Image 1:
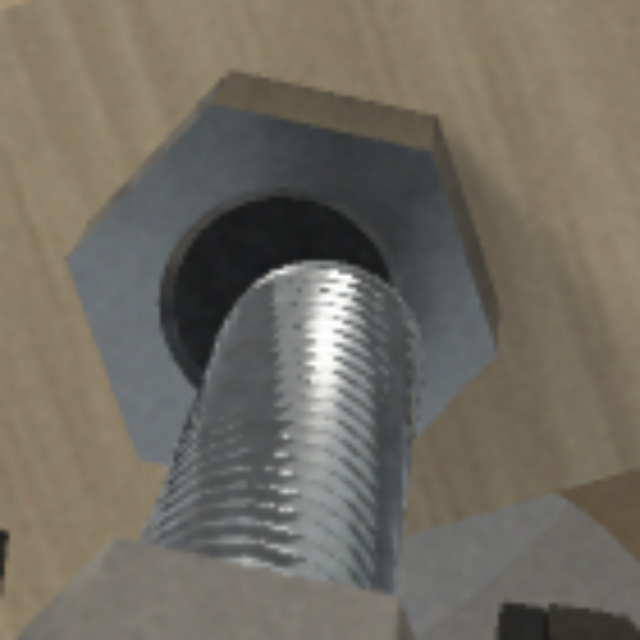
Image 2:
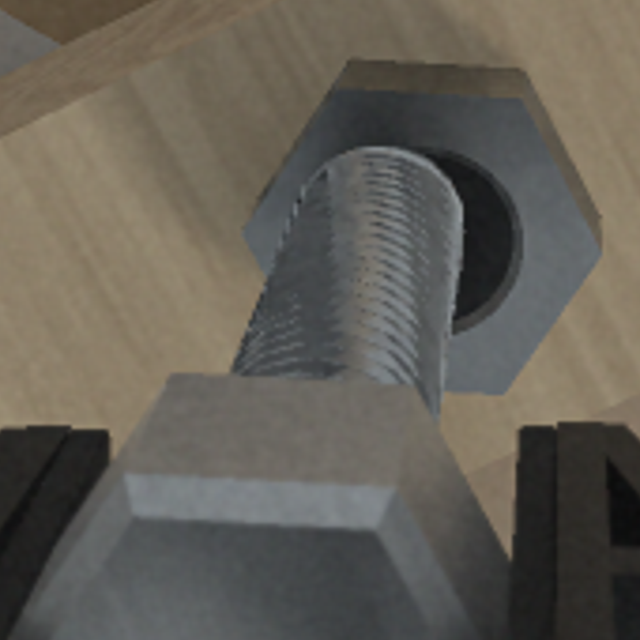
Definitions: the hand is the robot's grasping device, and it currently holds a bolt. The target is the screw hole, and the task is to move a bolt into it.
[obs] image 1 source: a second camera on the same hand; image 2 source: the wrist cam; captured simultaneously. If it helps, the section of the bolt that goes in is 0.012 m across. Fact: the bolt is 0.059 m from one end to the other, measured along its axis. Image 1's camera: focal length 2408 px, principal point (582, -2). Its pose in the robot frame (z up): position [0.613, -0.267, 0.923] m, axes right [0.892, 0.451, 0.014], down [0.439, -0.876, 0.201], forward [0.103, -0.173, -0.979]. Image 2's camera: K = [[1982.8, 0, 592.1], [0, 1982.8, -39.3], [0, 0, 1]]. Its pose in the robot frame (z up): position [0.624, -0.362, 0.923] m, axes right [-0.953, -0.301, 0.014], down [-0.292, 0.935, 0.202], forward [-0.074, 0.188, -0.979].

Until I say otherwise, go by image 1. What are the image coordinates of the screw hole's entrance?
(282, 307)
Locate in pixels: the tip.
(322, 355)
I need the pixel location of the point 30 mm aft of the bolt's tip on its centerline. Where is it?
(261, 587)
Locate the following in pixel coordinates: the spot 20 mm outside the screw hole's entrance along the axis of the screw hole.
(238, 440)
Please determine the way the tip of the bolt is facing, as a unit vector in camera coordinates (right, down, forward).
[-0.01, -0.20, 0.98]
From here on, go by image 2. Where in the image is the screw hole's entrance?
(422, 244)
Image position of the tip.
(380, 224)
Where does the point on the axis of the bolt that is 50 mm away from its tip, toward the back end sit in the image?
(278, 599)
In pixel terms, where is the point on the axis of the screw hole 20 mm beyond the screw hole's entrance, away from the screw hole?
(399, 358)
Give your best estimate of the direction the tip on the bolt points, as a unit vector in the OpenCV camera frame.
[-0.01, -0.20, 0.98]
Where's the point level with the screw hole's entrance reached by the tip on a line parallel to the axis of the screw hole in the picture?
(382, 217)
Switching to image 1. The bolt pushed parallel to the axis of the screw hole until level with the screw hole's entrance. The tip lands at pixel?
(325, 346)
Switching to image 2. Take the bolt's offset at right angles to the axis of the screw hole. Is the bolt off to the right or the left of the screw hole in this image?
The left
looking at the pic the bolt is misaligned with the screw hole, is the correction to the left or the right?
to the right
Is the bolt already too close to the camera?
Yes
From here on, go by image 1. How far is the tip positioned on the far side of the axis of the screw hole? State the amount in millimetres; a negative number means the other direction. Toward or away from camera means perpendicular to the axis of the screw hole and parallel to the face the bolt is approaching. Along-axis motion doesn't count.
1.6
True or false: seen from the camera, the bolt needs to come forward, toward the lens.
True
